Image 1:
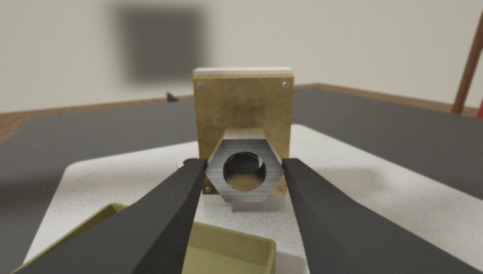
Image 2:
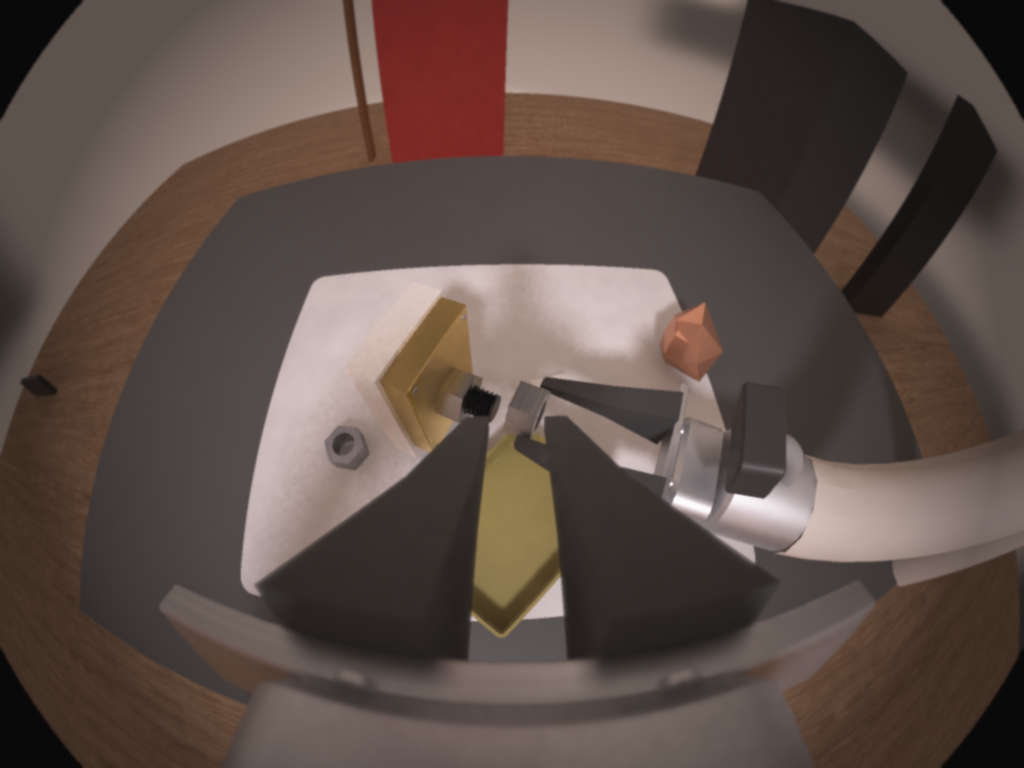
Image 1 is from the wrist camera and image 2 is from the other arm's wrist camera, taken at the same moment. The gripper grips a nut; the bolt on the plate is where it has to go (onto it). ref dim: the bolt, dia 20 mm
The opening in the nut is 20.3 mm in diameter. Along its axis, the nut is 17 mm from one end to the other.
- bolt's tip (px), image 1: (243, 167)
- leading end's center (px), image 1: (244, 157)
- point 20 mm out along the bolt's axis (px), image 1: (243, 186)
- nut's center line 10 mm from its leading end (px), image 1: (244, 165)
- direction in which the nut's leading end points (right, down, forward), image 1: [0.01, -0.32, 0.95]
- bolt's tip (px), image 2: (495, 409)
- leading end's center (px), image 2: (514, 406)
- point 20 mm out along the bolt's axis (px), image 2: (524, 420)
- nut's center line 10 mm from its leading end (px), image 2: (529, 412)
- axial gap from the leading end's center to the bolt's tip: 12 mm
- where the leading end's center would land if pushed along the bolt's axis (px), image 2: (495, 399)
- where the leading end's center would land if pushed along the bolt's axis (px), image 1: (244, 148)
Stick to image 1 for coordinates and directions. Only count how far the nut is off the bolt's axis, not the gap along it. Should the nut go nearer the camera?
No
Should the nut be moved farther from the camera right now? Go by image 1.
Yes
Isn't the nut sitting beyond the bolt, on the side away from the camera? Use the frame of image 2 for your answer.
No
